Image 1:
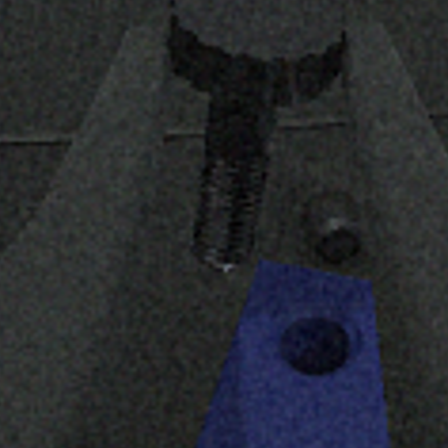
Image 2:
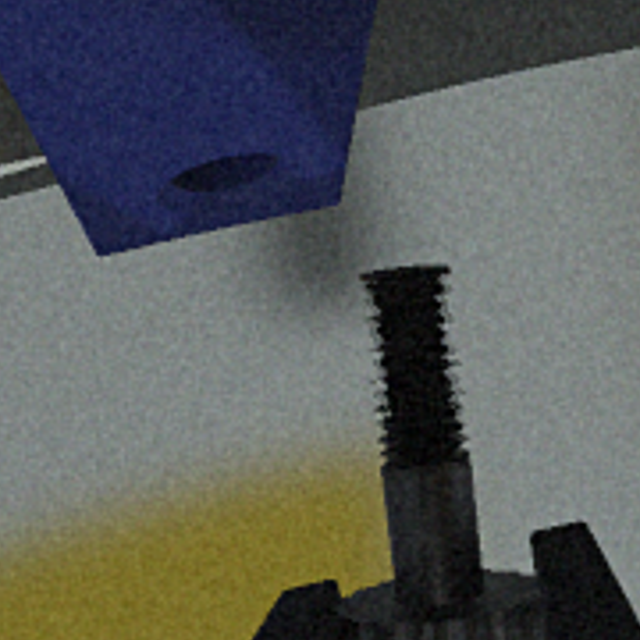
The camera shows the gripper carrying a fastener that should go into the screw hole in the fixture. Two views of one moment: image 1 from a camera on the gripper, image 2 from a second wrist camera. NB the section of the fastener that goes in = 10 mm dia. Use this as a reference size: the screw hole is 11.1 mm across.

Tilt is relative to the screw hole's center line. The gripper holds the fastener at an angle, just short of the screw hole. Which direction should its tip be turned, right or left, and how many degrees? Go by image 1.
Right, 8 degrees

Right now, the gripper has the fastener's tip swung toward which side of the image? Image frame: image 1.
Left

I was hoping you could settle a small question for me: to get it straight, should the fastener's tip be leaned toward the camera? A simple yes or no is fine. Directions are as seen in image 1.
No

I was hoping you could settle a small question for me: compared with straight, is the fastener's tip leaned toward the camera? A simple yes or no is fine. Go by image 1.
Yes

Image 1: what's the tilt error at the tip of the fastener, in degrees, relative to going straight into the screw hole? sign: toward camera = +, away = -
+10°

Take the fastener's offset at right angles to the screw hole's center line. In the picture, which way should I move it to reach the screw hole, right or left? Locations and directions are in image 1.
right

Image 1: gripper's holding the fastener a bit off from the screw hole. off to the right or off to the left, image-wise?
to the left

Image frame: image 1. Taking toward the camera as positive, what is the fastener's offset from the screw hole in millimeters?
-9 mm

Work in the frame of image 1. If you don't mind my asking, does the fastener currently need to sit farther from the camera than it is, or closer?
closer

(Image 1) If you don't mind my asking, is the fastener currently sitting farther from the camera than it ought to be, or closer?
farther
